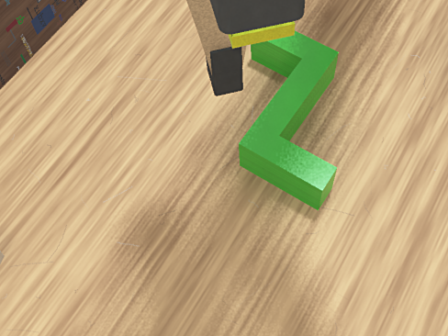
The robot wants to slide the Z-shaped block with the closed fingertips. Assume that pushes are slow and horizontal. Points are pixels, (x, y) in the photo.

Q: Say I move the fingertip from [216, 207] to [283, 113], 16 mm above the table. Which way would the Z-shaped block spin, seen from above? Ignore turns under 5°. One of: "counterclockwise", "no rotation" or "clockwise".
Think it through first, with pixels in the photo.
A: In the photo, it goes mostly up.
The center of mass is at [289, 108].
The push's line passes through the center of mass.
Pushing up, through the center of mass, slides it with almost no turn.
Answer: no rotation
